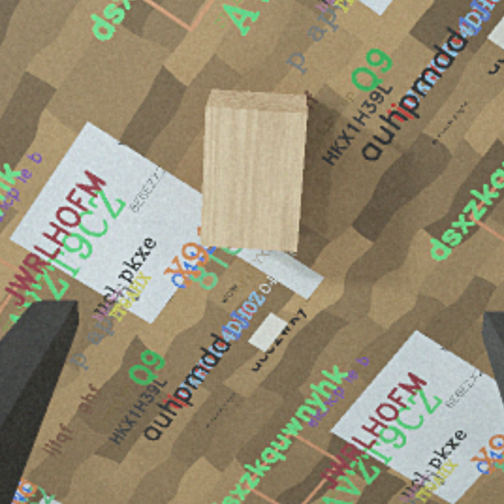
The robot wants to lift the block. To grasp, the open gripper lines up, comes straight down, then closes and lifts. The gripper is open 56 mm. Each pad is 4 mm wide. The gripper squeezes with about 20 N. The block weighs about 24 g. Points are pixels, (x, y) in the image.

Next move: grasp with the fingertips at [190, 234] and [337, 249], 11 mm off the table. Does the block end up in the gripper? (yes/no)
no
